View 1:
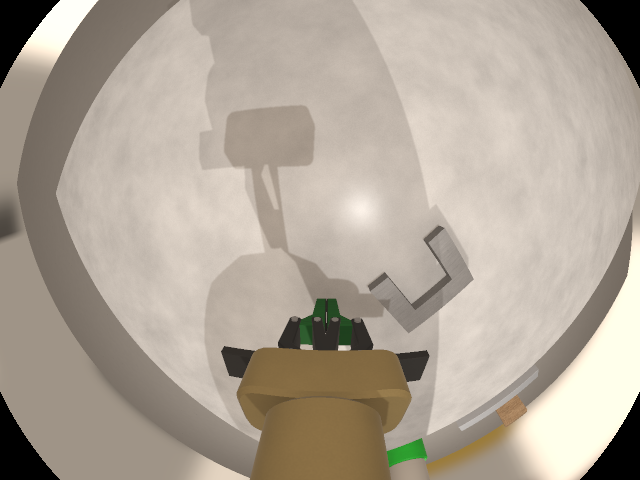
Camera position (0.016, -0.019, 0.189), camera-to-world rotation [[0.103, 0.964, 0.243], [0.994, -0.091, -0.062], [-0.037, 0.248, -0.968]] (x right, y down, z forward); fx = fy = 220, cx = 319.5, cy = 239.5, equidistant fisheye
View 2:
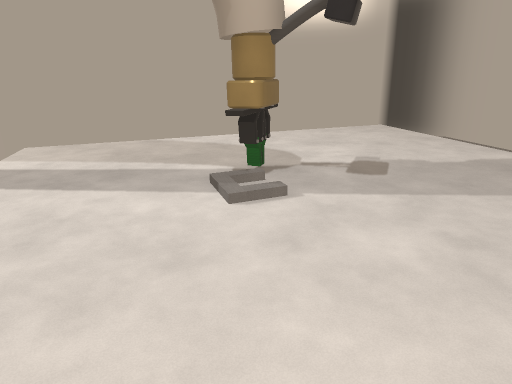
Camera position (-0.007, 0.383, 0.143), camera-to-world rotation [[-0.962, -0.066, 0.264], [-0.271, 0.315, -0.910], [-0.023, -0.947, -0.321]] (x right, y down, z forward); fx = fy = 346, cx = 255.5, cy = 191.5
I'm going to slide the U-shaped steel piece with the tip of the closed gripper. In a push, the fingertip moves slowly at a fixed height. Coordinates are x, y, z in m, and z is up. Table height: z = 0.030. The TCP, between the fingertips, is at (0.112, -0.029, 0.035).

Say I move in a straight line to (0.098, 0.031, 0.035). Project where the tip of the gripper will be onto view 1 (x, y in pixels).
(399, 284)

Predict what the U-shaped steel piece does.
It slides, and turns clockwise by about 20° (seen from above).
